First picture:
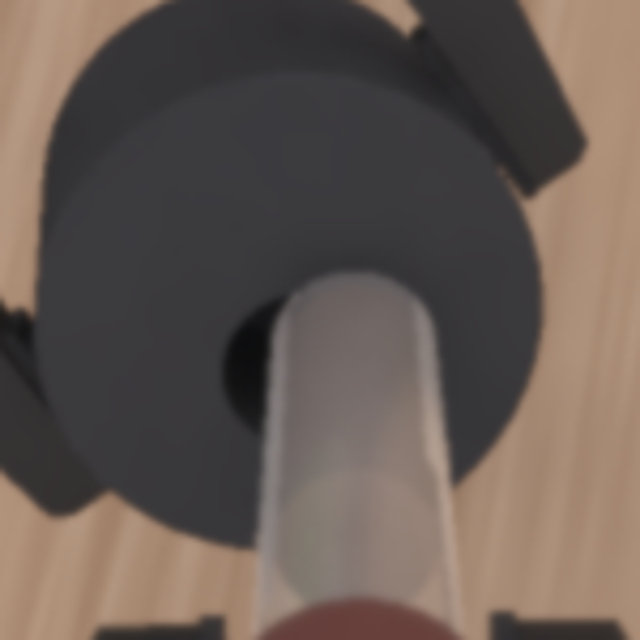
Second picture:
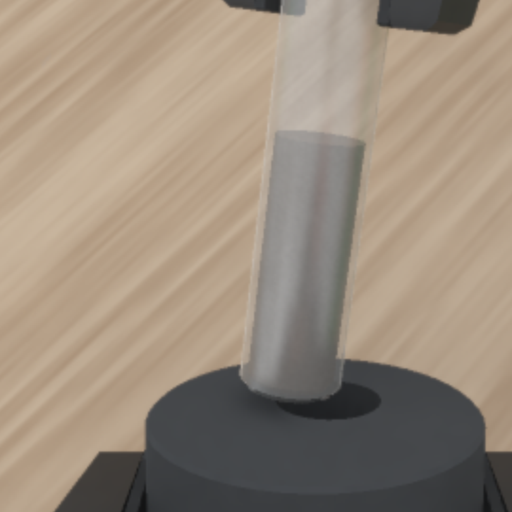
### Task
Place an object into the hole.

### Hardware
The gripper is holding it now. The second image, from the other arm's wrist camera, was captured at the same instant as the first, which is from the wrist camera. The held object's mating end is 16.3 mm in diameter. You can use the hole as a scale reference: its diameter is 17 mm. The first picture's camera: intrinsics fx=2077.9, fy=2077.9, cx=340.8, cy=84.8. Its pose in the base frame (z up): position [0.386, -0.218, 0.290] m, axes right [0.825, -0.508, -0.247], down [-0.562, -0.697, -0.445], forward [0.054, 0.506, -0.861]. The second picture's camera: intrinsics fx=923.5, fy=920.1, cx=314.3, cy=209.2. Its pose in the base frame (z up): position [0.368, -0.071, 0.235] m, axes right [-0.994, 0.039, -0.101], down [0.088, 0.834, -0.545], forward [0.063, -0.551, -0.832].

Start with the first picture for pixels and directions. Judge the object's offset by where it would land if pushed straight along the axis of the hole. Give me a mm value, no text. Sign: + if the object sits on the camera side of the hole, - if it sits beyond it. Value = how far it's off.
2.6

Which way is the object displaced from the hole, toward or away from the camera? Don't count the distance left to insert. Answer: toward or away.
toward

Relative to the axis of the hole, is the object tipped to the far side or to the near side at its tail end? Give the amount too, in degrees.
0 deg

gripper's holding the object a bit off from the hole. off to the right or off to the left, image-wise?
to the right

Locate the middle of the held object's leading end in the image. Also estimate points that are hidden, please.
(353, 342)

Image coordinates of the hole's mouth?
(303, 370)

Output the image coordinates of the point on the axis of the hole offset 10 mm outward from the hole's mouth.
(313, 410)

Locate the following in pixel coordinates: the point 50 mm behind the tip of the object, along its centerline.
(357, 608)

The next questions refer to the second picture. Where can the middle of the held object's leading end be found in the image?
(289, 383)

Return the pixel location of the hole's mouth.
(328, 399)

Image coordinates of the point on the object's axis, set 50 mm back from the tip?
(328, 73)

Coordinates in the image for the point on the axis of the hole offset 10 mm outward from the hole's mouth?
(328, 340)

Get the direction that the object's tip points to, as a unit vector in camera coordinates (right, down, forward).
[-0.12, 0.97, 0.21]

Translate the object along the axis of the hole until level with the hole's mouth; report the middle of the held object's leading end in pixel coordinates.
(289, 400)

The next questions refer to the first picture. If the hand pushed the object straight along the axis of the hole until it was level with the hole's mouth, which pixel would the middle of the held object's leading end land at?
(350, 332)

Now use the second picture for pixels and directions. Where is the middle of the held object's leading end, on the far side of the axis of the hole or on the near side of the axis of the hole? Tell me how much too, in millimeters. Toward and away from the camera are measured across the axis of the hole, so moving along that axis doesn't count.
Near side, 0.5 mm

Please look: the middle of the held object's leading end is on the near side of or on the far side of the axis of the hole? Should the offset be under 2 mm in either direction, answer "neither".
neither

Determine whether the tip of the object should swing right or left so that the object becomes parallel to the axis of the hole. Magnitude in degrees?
Right, 7 deg

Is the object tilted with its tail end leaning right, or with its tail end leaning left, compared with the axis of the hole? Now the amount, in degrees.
Right, 7 deg
